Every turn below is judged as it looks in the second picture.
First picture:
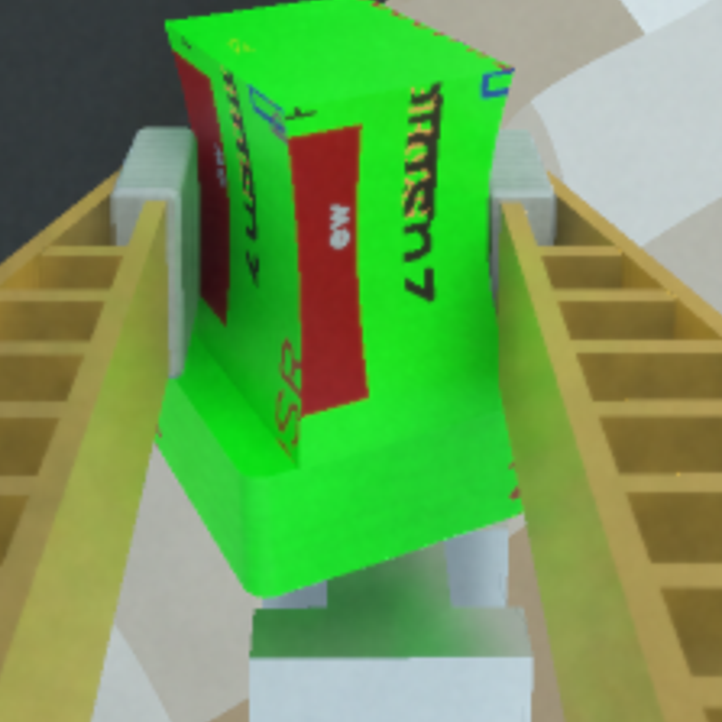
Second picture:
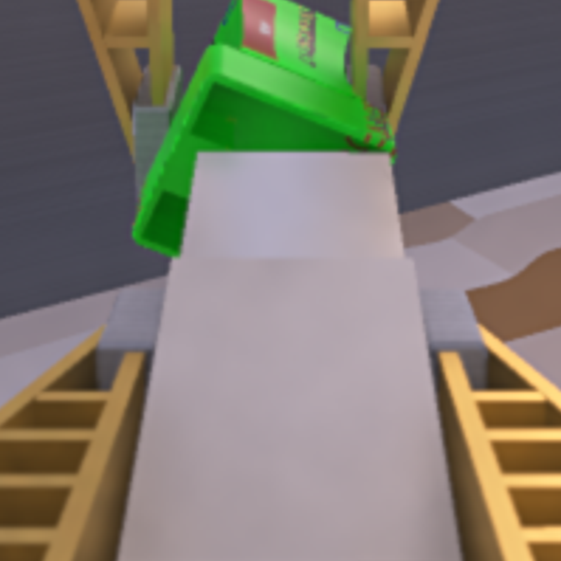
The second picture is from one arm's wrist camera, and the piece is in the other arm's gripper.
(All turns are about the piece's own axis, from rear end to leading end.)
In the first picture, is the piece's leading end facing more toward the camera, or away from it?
Away
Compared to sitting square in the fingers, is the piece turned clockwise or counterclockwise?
Clockwise
